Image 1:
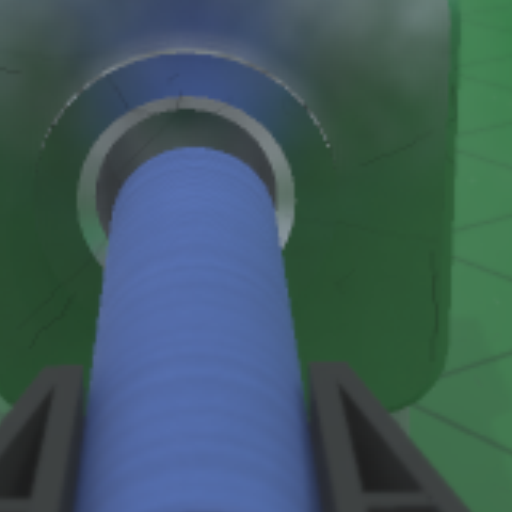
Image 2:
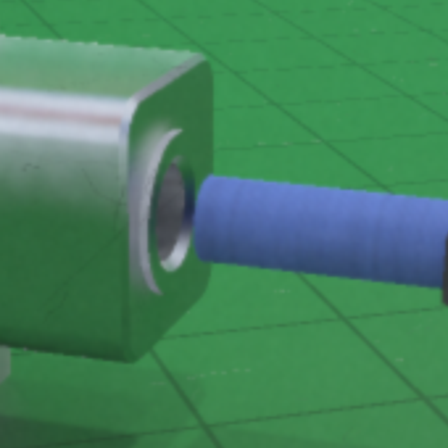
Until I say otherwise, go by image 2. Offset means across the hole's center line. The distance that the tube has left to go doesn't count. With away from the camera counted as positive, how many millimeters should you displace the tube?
-0.9 mm
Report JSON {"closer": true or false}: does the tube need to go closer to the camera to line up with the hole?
{"closer": true}
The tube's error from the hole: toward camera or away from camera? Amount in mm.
Away from camera, 0.9 mm.
